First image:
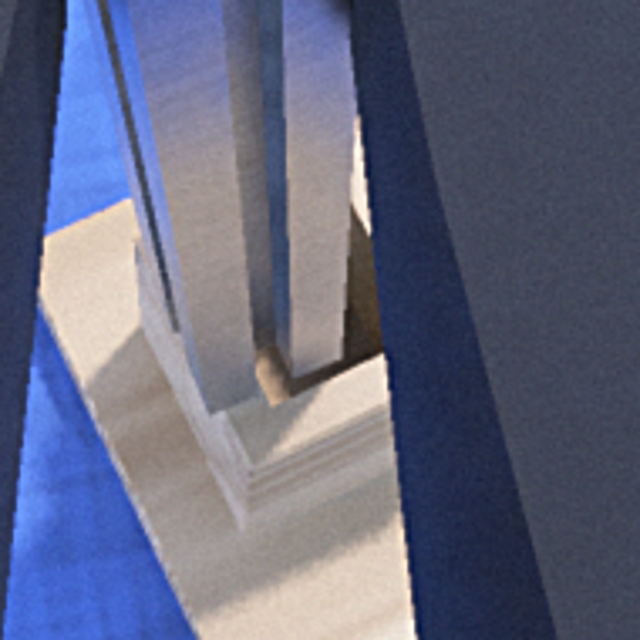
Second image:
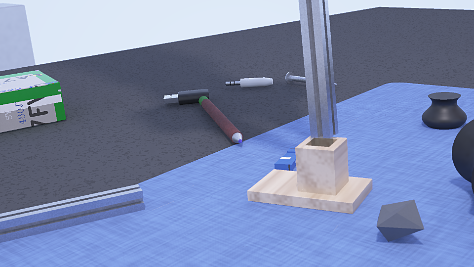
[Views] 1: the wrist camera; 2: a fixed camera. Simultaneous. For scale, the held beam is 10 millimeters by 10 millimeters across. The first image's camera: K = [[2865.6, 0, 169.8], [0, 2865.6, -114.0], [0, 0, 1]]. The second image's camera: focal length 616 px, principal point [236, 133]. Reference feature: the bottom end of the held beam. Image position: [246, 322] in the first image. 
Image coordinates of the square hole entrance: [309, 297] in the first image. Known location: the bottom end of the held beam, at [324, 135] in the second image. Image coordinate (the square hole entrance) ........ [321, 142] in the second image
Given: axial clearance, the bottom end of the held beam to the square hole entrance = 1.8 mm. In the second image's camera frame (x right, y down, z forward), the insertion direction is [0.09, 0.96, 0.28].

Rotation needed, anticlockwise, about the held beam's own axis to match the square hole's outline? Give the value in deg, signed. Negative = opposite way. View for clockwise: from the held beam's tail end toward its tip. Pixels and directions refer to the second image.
3
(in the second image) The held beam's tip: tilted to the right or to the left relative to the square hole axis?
Right
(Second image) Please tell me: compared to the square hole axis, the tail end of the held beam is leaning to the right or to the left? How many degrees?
Left, 2 degrees
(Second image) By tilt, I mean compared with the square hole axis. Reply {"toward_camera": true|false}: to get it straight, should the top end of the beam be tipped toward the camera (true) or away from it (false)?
{"toward_camera": true}
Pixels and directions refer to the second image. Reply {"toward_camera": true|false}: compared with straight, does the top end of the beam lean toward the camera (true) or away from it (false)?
{"toward_camera": false}
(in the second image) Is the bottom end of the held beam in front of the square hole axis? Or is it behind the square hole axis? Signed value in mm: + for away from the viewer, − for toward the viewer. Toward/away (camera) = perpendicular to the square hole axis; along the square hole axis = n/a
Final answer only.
4.8
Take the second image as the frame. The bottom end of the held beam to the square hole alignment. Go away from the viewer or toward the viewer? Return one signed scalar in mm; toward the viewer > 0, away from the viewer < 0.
4.8
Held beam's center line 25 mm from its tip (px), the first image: [238, 244]
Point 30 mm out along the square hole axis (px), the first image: [325, 158]
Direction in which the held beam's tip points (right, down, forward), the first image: [0.05, 0.33, 0.94]
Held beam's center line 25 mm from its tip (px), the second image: [320, 83]
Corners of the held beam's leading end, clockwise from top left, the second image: [310, 137], [319, 132], [338, 133], [330, 137]
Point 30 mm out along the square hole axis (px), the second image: [318, 79]
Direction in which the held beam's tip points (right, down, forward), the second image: [0.11, 0.97, 0.20]
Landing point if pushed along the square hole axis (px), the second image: [324, 139]
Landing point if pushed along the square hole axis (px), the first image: [246, 329]
